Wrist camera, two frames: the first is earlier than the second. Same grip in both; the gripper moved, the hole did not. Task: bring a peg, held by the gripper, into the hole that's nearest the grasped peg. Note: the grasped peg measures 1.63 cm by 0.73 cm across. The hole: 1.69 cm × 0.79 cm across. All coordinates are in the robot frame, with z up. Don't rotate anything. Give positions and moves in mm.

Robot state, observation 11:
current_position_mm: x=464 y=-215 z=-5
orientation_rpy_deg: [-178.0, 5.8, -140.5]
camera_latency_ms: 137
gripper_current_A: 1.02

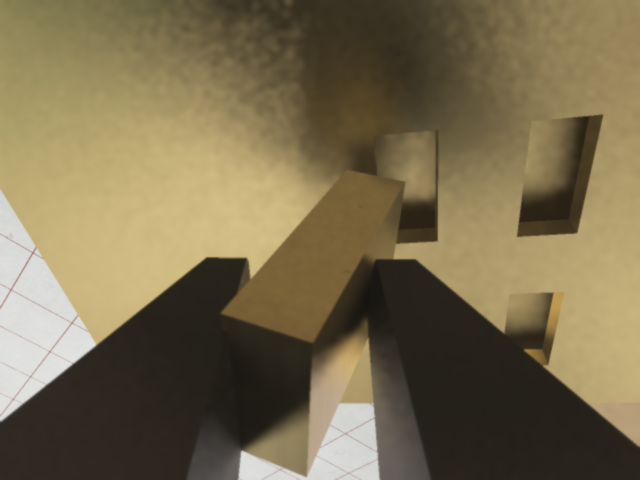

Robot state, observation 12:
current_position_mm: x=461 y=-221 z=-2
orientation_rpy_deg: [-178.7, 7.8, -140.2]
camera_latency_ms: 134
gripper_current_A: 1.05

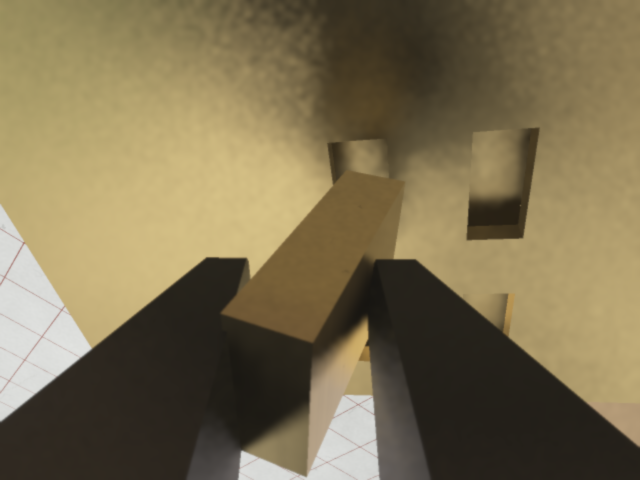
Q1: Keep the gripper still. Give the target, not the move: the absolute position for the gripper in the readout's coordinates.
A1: x=461 y=-221 z=-2
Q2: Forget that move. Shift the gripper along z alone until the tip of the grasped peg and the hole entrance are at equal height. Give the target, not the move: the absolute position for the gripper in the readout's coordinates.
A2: x=461 y=-221 z=-10
